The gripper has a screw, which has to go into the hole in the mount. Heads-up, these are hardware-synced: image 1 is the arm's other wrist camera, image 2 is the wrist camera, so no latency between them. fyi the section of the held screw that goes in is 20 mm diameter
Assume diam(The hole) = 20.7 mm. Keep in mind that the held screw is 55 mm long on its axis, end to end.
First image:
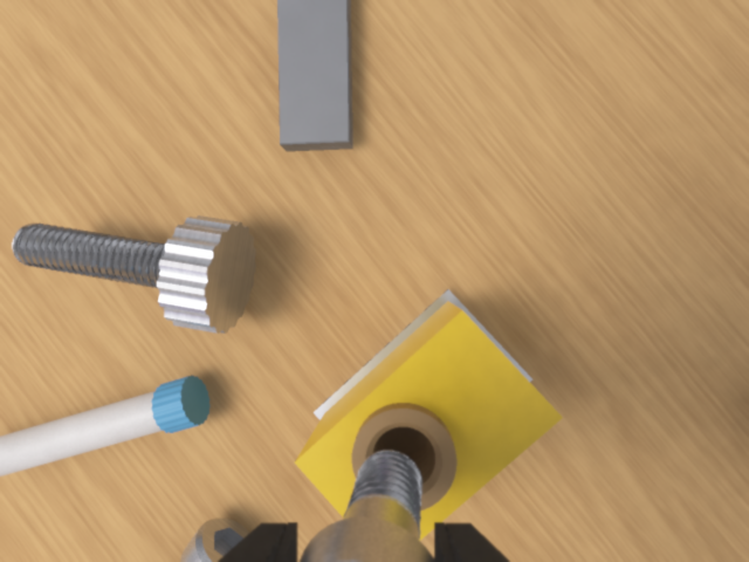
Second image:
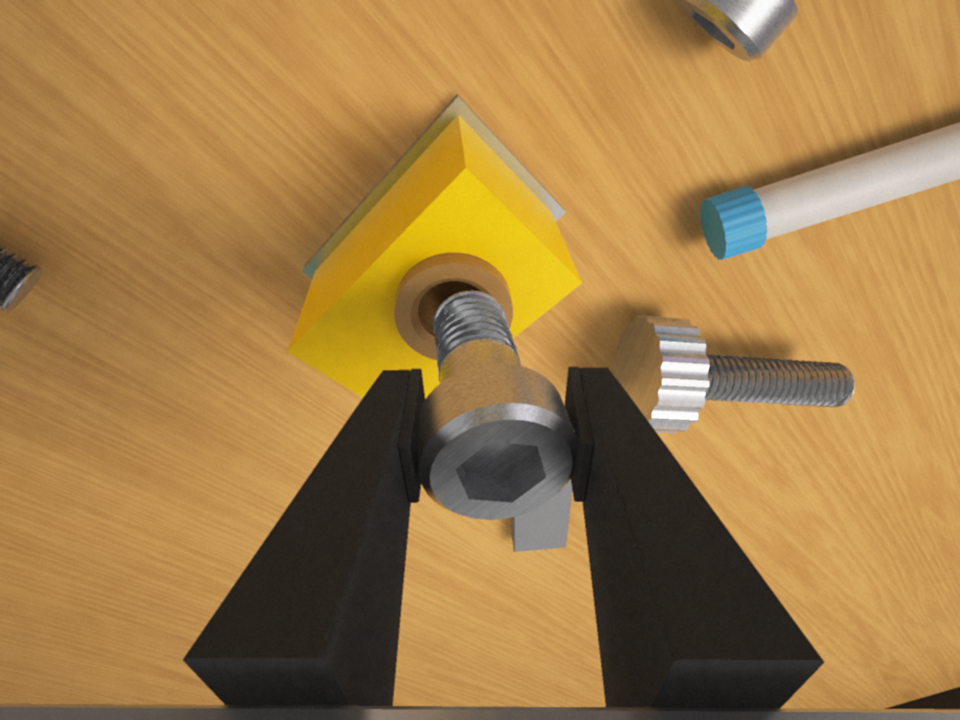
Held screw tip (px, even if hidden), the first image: (390, 479)
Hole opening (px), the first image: (403, 460)
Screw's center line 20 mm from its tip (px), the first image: (382, 522)
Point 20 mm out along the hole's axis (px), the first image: (402, 494)
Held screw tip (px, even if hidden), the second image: (469, 321)
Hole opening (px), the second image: (454, 316)
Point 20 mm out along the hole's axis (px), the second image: (456, 359)
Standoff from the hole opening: 7 mm
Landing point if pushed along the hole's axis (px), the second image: (467, 307)
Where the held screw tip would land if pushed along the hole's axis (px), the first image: (391, 468)
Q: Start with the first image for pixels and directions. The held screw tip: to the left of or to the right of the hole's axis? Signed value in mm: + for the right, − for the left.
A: -4
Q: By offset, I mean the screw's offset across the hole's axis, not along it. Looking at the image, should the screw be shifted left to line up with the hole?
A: No
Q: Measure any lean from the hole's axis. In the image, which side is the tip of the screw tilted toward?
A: Right
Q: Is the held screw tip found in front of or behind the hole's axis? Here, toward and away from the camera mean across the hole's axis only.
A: Behind
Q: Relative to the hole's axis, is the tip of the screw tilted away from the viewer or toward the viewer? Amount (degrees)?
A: 3° toward
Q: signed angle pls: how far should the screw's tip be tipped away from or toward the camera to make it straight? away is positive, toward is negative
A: +3°
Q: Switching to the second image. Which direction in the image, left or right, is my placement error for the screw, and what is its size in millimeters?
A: Right, 4 mm
